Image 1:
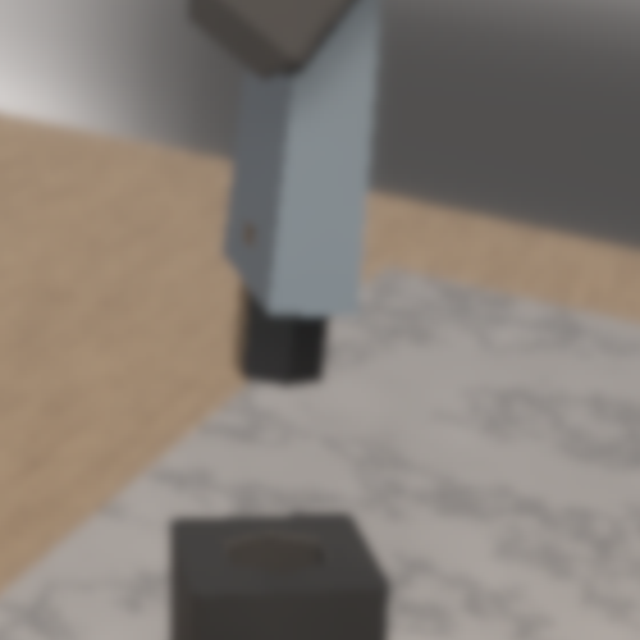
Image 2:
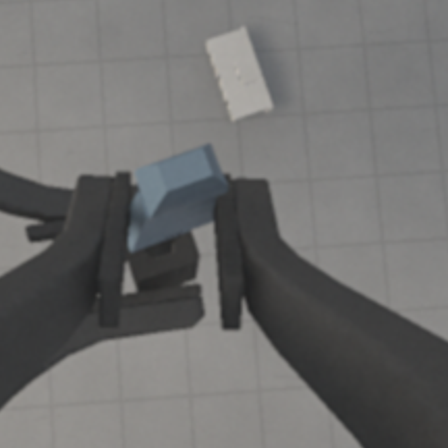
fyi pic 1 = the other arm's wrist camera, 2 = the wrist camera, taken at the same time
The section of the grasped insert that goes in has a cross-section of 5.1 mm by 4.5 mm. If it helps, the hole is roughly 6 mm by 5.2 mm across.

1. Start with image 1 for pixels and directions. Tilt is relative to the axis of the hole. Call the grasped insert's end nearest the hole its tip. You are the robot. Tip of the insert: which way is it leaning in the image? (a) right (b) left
b

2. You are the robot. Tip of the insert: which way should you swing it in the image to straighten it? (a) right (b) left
a

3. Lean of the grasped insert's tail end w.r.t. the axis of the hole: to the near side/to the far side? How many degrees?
far side, 2 degrees

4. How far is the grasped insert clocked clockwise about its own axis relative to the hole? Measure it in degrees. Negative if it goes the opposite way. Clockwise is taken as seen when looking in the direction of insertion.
-2

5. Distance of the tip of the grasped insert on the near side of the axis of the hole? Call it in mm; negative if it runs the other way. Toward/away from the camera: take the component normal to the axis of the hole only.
-1
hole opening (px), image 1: [276, 551]
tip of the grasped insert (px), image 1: [277, 374]
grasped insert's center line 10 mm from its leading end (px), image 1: [296, 184]
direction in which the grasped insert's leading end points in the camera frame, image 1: [-0.08, 0.91, 0.40]
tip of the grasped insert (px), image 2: [166, 226]
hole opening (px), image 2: [157, 239]
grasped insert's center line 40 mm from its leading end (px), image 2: [180, 183]
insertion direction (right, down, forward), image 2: [0.01, 0.26, 0.96]
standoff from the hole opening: 9 mm
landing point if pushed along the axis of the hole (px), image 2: [166, 237]
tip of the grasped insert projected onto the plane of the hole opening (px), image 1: [272, 541]

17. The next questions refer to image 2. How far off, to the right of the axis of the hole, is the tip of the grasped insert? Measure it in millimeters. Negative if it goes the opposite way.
1
